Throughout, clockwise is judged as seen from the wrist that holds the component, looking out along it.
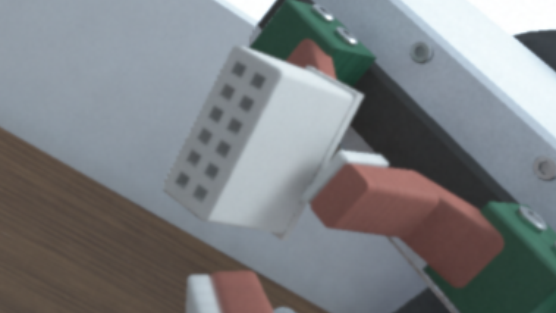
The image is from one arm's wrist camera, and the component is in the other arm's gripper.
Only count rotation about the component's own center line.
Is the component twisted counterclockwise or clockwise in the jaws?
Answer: clockwise
